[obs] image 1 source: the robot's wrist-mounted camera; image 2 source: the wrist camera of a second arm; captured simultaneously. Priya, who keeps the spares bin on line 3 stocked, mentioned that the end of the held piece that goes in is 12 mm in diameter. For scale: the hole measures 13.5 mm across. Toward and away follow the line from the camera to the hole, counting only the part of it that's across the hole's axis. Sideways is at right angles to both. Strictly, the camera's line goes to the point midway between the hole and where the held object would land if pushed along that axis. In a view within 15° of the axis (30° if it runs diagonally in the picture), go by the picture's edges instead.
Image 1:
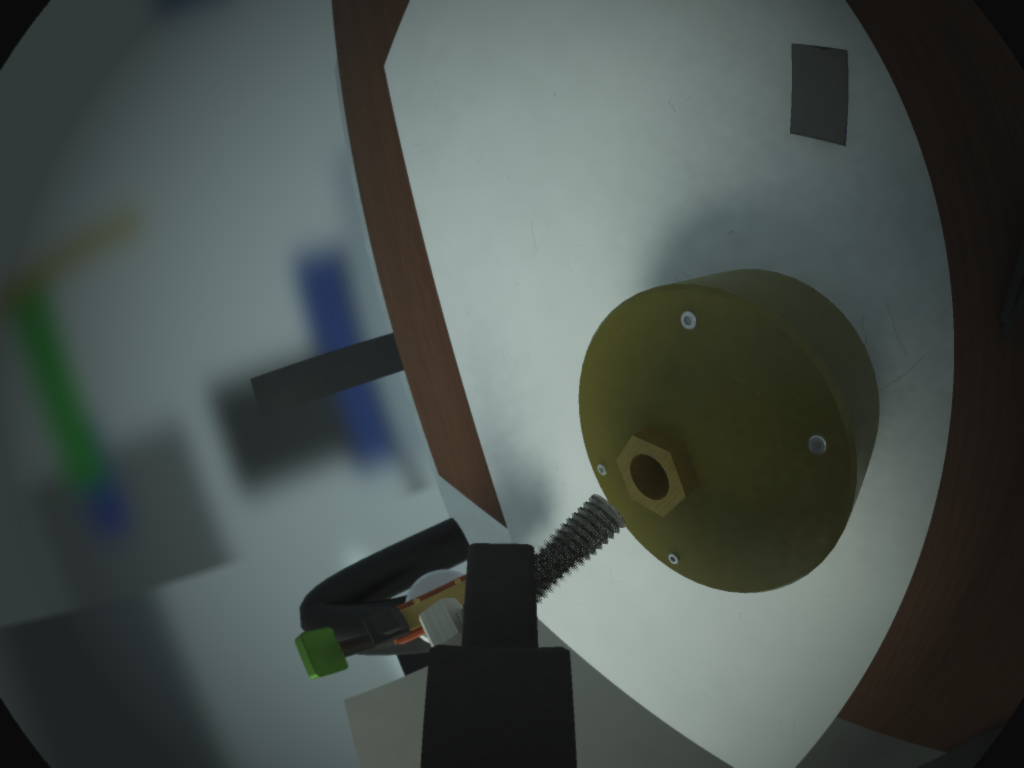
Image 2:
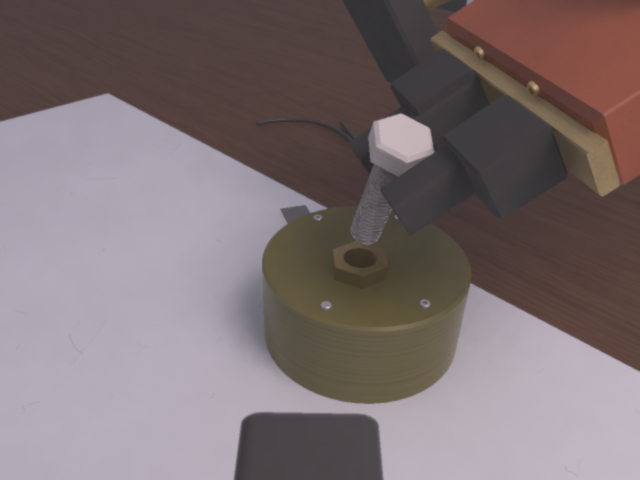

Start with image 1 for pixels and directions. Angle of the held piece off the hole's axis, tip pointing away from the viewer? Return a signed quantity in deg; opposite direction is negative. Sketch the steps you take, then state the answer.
If it were straight, the held piece would be seen about 59° from end-on
It's seen about 78° from end-on
Its tail end leans 78 - 59 = 19° away from the viewer, so its tip points toward the viewer
=> -19

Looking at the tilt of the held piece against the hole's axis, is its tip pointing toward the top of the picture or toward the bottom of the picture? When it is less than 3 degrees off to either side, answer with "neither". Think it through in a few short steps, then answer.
Tip at (609, 509)
30 mm back along its center line: (516, 592)
If it were straight, that would be at (505, 572)
The difference has a component of 24.3 px toward the bottom of the picture
At about 4.32 px/mm, that's 24.3 / 4.32 = 5.6 mm
Its tail end leans asin(5.6 / 30) = 11° that way, so its tip points toward the top of the picture
=> Up

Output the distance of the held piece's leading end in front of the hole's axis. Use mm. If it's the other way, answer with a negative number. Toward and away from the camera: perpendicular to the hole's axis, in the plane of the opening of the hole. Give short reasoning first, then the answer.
Image 1: tip at (609, 509), hole at (648, 477)
Image 2: tip at (365, 232), hole at (360, 257)
Let g be the gap along the axis, d the offset away from image 1's camera, and s the offset downward in image 1
s ≈ 1.1 mm
In image 1 it looks 12.3 mm out along the axis: 0.78 g + 0.63 d = 12.3
In image 2 it looks 9.8 mm out along the axis: 0.81 g - 0.58 d = 9.8
Solving: g = 13.8 mm, d = 2.4 mm
=> -2.4
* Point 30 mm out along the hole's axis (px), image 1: (558, 536)
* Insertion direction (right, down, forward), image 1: [0.84, -0.31, 0.45]
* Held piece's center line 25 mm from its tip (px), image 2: (382, 190)
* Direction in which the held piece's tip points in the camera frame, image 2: [-0.19, 0.57, 0.80]
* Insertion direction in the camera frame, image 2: [-0.03, 0.82, 0.57]
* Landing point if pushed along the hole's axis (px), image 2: (362, 261)
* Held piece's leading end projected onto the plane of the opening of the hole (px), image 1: (646, 484)

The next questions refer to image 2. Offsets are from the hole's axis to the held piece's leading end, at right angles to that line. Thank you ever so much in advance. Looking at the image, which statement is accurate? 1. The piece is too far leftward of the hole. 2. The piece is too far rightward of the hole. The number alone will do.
2
